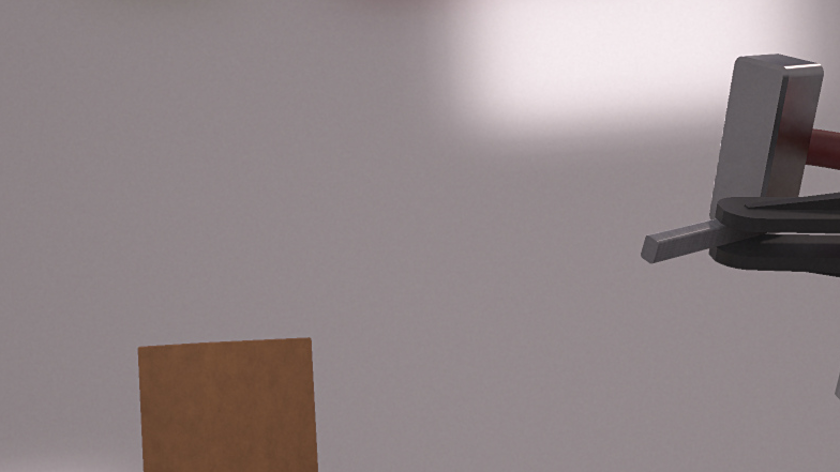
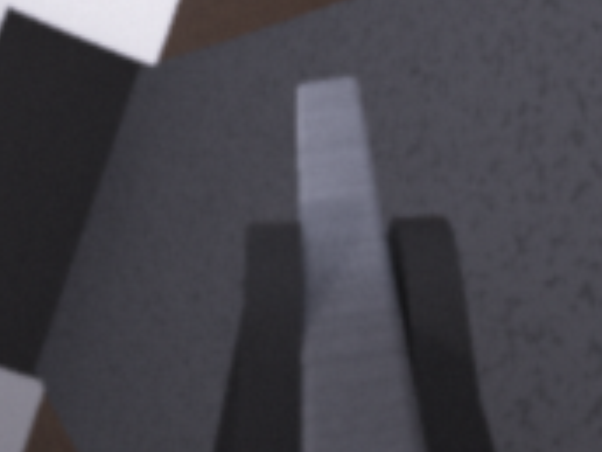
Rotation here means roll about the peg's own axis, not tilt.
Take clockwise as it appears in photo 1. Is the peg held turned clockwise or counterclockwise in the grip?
clockwise
